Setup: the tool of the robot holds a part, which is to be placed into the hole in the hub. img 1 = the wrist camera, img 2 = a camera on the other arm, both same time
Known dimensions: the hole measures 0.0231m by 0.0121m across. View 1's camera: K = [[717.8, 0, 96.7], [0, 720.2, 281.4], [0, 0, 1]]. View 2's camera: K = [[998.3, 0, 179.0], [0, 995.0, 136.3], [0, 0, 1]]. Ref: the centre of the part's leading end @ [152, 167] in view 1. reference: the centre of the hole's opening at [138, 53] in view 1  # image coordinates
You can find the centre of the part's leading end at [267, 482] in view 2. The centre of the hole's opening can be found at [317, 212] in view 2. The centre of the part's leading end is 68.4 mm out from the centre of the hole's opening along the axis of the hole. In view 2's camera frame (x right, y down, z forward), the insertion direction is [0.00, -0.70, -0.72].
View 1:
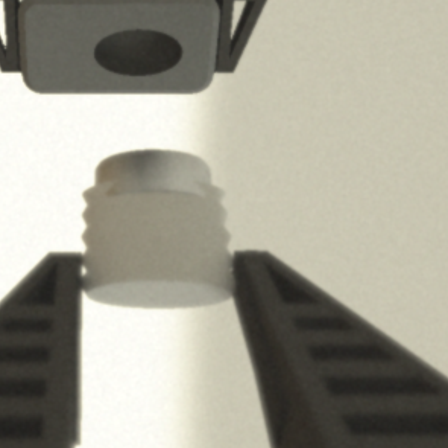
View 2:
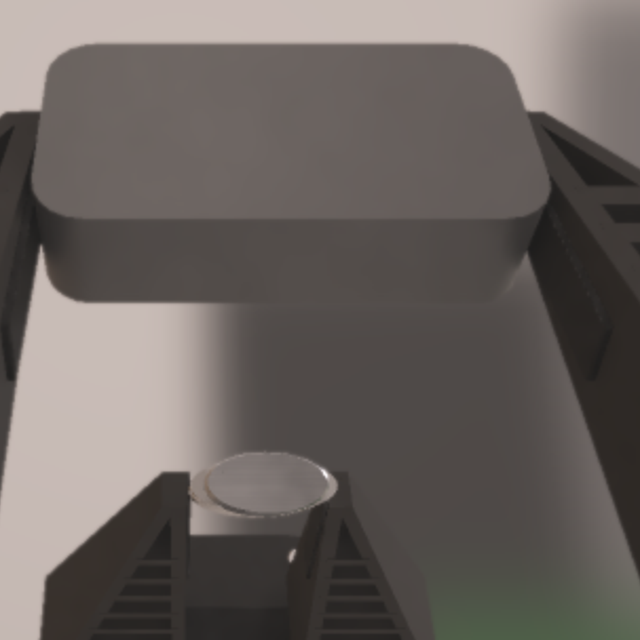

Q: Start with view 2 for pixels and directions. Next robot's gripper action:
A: Tilt the part's back end 5° to the right and 21° toward the viewer, pivoting on its leading end. Move the part 1.3 mm to the right and 1.2 mm away from the viewer. Then guide it straight in.
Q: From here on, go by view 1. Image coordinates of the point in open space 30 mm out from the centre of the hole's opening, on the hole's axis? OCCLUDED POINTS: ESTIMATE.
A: [146, 95]
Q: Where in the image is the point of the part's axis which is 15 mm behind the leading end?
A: [155, 233]
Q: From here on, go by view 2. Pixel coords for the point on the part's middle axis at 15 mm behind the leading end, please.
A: [259, 488]
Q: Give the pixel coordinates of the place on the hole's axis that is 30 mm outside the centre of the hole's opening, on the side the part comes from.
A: [296, 352]
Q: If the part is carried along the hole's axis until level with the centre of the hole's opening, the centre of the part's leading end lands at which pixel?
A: [305, 218]
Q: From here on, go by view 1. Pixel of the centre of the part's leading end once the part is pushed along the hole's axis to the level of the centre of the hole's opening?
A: [132, 49]
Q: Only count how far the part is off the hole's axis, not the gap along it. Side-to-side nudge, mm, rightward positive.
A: 1.3 mm
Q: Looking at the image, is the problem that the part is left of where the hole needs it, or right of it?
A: It's left of it.
